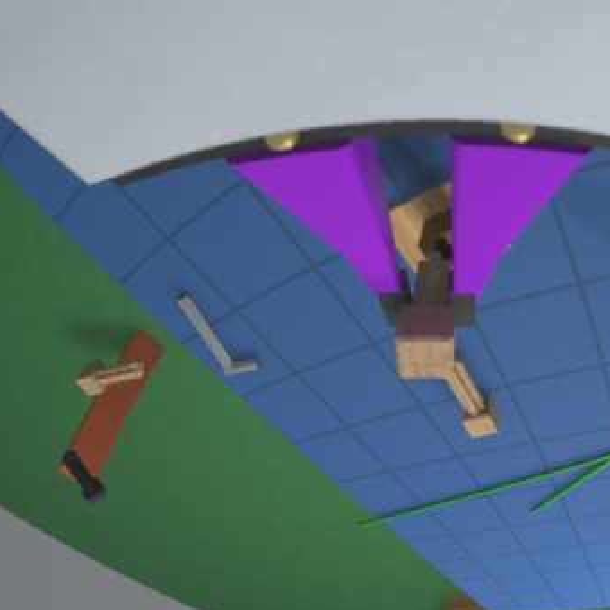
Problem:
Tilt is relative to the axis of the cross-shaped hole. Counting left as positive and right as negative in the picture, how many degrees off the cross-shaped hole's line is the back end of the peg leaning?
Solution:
-2°
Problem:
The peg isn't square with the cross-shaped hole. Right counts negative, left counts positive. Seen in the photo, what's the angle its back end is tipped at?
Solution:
-2°
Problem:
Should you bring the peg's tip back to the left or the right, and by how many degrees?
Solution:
The right, 2°
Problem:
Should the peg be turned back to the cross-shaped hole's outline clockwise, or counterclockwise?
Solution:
counterclockwise
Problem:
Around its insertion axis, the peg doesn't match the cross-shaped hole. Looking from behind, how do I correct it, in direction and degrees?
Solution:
Counter-clockwise by 28°
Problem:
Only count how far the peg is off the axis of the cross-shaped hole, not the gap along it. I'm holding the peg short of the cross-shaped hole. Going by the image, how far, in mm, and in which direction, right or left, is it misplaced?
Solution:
3.1 mm, left
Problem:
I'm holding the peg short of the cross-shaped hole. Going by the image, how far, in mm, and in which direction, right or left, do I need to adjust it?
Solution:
3.1 mm, right
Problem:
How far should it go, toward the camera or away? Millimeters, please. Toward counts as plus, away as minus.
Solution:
+2.8 mm
